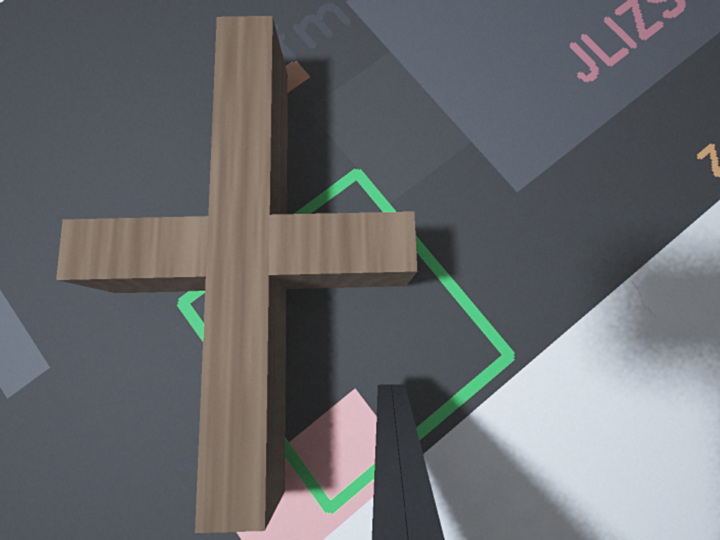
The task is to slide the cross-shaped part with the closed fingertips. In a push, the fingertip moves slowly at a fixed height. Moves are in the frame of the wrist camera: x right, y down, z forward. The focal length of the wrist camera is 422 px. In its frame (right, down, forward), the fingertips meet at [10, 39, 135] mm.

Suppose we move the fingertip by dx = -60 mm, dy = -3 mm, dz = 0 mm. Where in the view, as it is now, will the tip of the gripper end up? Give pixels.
[203, 382]

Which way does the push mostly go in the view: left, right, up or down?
left

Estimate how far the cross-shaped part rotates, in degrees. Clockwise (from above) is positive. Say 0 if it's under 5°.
21

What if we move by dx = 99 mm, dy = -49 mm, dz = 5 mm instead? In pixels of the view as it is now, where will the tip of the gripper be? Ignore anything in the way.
[686, 241]

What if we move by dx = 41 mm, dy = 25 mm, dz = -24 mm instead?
[551, 514]
